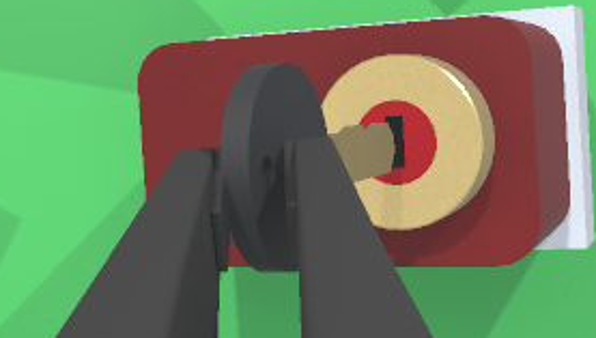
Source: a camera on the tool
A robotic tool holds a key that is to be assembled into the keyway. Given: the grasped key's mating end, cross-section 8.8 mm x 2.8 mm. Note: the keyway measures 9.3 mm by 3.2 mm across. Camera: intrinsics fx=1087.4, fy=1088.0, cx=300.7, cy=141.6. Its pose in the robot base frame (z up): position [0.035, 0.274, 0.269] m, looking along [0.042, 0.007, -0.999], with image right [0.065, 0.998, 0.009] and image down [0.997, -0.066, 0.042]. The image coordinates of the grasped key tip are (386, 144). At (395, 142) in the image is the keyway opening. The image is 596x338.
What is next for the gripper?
It's lined up and straight, so push it straight in.
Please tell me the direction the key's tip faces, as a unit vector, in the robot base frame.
[0.00, 0.39, -0.92]
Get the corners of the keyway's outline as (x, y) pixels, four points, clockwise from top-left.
(384, 116), (402, 115), (405, 169), (388, 169)
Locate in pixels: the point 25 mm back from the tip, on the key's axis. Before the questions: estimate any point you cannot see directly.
(335, 155)
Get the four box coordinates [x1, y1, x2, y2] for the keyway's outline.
[384, 115, 405, 169]
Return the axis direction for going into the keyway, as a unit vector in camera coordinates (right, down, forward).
[0.37, -0.06, 0.93]
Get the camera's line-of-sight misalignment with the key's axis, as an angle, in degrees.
18
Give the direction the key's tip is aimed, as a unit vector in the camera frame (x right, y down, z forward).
[0.38, -0.06, 0.92]
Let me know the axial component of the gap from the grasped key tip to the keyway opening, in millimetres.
5.4
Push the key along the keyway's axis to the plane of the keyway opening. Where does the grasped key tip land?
(395, 142)
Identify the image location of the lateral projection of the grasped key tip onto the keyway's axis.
(386, 144)
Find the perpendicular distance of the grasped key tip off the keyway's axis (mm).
0.1
